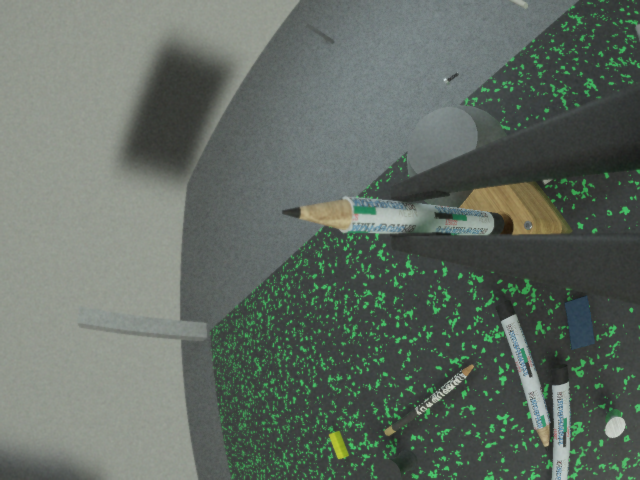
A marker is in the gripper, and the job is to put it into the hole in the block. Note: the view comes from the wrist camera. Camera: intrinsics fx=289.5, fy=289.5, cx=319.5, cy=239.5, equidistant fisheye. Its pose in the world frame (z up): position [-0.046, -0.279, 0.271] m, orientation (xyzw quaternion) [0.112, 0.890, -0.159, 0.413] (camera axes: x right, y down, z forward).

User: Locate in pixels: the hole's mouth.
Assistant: (501, 227)
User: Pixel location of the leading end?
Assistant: (495, 224)
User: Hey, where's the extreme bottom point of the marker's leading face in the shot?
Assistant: (495, 234)
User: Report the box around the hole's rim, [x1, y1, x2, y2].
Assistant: [489, 213, 512, 241]
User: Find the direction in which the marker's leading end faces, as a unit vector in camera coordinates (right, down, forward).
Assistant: [0.91, 0.00, 0.41]
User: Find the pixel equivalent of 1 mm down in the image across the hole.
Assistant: 1.4
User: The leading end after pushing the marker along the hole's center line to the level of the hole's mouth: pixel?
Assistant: (502, 224)
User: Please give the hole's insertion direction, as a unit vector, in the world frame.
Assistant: [-0.29, -0.09, -0.95]
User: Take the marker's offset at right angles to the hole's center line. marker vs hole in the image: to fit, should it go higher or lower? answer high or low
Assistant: low
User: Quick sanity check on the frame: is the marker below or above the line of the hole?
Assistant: Above
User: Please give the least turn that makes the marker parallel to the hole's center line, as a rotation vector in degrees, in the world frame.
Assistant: [0, 0, 0]
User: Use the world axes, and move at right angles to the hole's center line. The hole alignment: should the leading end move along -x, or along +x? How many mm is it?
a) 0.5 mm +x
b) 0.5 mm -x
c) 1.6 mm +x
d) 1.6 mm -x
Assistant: c
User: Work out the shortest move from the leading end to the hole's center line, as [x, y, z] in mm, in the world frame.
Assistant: [1.6, 1.3, -0.6]
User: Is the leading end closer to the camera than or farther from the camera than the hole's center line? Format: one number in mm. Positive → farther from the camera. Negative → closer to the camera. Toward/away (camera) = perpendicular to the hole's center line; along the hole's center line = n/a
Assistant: -0.9
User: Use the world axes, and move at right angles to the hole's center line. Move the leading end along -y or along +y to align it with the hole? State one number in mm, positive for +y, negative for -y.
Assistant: 1.3
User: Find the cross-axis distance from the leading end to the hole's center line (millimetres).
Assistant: 2.1
